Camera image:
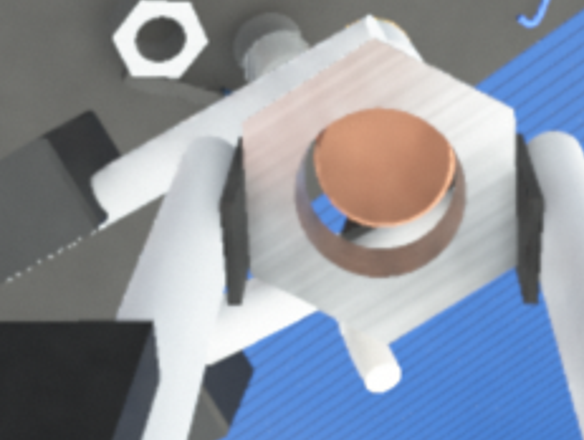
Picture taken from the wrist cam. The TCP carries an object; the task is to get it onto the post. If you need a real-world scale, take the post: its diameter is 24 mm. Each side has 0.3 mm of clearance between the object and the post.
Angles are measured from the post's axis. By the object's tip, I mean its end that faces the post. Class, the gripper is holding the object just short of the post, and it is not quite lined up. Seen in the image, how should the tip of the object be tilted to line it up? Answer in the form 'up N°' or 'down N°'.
up 3°
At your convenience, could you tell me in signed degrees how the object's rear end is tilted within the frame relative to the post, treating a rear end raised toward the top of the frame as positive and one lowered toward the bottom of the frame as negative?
+3°
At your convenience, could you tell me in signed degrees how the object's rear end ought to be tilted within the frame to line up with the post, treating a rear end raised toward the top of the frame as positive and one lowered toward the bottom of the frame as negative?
-3°
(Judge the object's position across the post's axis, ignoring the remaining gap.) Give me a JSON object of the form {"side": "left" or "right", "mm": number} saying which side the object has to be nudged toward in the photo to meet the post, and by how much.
{"side": "right", "mm": 0.8}
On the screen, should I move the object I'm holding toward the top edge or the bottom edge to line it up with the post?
top
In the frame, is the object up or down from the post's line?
It's down from the line in the frame.
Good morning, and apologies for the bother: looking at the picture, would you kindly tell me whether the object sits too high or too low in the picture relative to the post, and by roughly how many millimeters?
Too low, by 1.7 mm
